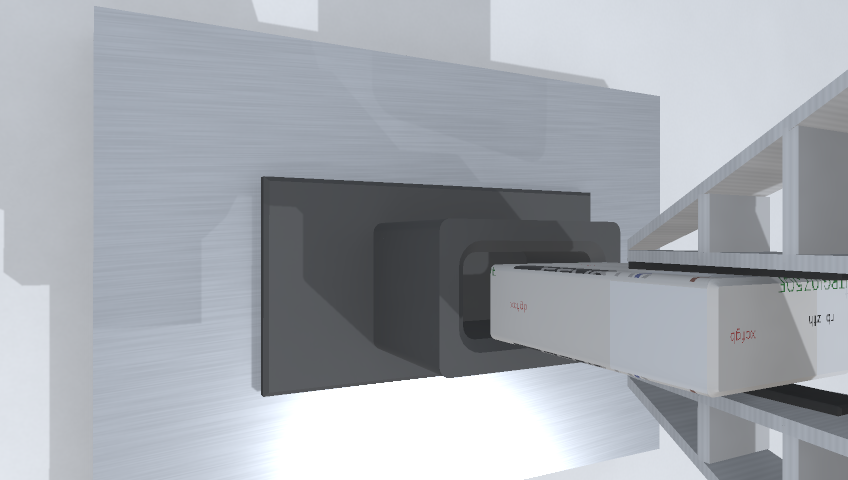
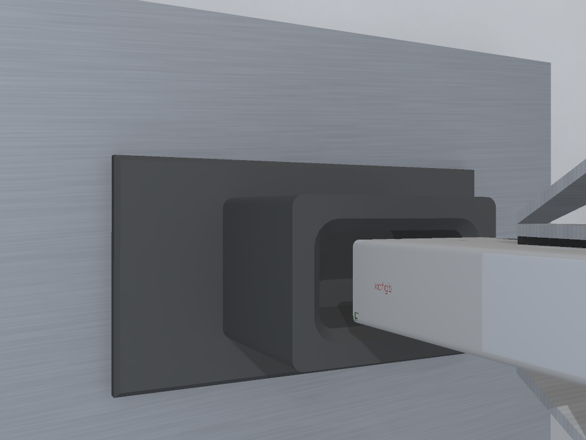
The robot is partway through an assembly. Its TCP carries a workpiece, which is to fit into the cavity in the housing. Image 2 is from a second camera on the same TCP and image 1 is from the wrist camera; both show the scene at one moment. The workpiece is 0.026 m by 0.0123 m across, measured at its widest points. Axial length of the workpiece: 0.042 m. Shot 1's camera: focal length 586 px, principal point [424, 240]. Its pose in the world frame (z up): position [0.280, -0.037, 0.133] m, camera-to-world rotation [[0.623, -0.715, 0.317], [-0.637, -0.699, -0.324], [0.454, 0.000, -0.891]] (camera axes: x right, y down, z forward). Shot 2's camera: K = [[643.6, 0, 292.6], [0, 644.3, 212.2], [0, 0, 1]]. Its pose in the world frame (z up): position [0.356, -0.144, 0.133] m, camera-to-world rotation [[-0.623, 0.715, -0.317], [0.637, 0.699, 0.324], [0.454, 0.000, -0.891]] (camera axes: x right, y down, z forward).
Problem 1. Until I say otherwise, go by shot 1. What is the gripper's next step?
It's lined up and straight, so push it straight in.
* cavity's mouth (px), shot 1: [537, 293]
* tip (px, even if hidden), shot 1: [550, 298]
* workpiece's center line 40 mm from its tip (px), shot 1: [778, 329]
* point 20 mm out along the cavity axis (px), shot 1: [621, 304]
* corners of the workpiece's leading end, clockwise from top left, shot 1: [491, 268], [603, 266], [603, 324], [491, 334]
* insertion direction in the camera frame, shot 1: [-0.45, 0.00, 0.89]
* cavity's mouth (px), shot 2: [403, 277]
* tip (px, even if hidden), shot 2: [420, 277]
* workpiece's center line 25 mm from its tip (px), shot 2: [549, 295]
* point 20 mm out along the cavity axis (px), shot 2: [493, 290]
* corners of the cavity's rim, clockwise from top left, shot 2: [325, 231], [471, 229], [471, 318], [325, 331]
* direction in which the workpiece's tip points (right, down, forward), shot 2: [-0.46, 0.00, 0.89]
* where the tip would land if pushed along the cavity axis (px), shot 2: [404, 275]
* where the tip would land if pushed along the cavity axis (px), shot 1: [536, 296]
